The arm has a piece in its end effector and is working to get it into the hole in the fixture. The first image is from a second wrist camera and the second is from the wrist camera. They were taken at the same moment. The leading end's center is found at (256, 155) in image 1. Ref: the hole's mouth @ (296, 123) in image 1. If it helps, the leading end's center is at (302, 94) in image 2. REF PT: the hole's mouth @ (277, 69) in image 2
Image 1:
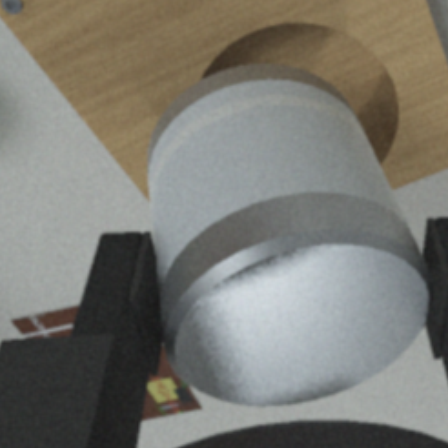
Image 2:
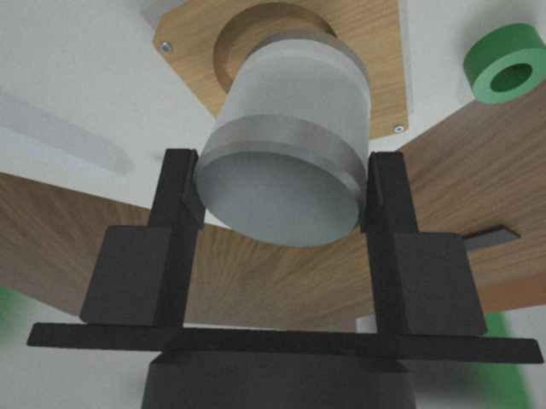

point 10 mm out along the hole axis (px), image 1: (298, 141)
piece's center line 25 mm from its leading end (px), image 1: (273, 216)
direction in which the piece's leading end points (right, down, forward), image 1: [-0.24, -0.71, 0.66]
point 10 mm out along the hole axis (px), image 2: (276, 84)
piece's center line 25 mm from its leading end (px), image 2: (293, 132)
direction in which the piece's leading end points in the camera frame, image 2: [0.20, -0.82, 0.54]
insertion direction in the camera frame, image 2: [0.03, -0.88, 0.47]
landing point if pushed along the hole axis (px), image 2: (302, 70)
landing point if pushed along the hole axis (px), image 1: (256, 125)
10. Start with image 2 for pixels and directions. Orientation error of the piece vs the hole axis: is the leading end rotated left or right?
right
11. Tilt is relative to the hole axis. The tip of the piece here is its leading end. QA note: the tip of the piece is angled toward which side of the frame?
Right
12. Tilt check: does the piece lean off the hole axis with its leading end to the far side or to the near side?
far side
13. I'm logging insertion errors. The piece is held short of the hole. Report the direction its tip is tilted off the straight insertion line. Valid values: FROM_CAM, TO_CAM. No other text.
FROM_CAM
